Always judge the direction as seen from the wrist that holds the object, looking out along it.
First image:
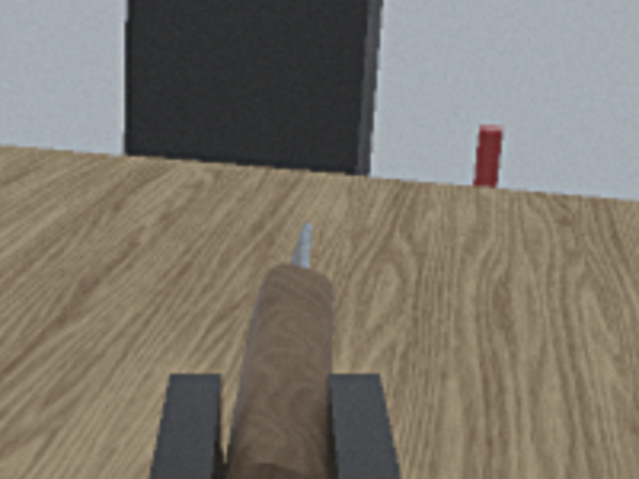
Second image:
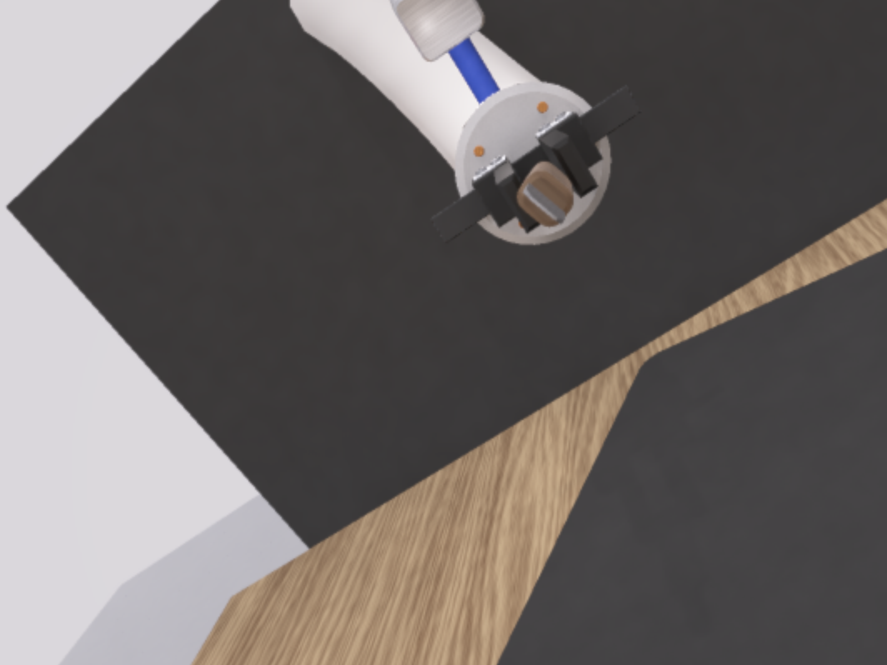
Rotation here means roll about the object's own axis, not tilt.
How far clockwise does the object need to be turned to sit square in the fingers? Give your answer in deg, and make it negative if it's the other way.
-18

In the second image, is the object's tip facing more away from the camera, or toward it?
Toward

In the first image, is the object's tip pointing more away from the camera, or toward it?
Away
